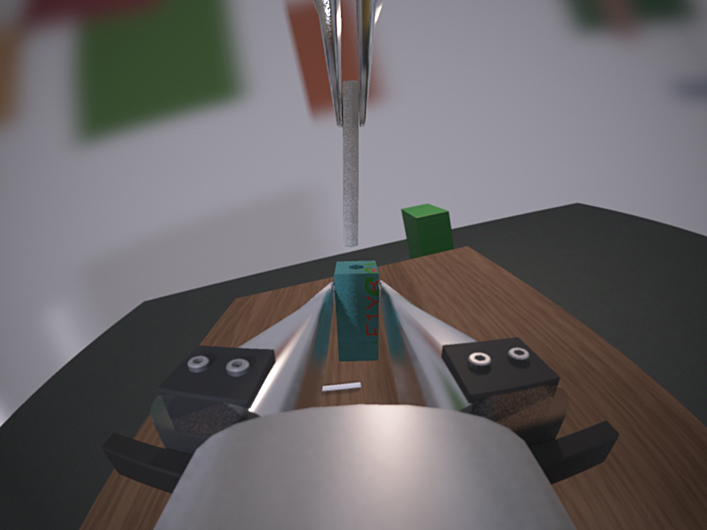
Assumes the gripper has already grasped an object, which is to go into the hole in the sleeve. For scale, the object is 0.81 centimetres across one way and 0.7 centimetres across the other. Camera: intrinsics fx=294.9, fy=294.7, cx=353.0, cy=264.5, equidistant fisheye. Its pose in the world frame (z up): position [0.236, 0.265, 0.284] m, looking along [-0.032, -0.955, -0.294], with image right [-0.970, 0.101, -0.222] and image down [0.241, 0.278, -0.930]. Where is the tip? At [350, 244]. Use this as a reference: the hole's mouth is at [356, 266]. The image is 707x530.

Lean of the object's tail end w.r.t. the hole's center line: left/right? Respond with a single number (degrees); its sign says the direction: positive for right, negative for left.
2
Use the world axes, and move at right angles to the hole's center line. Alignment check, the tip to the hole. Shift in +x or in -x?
-x
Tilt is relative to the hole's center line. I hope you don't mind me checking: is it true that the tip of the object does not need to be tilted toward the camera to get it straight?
No
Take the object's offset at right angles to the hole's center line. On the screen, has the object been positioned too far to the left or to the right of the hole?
It has been positioned too far to the left.
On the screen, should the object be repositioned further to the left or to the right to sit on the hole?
It should be repositioned further to the right.
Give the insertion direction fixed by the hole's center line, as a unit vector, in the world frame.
[0.20, 0.00, -0.98]
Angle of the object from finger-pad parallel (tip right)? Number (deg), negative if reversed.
-2
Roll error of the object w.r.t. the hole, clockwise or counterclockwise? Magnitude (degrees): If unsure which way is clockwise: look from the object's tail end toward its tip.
Hard to tell from this view: probably between 17° clockwise and 13° counterclockwise. A closer look or another angle would help.
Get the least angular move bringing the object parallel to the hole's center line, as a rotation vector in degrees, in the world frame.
[10, 1, 2]
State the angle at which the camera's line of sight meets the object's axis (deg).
67°
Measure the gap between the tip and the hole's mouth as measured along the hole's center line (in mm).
12.0 mm
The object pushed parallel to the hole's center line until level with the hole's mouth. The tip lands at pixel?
[351, 267]
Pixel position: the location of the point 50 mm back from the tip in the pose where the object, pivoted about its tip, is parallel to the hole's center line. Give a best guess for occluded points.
[347, 145]
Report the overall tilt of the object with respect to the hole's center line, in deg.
10°
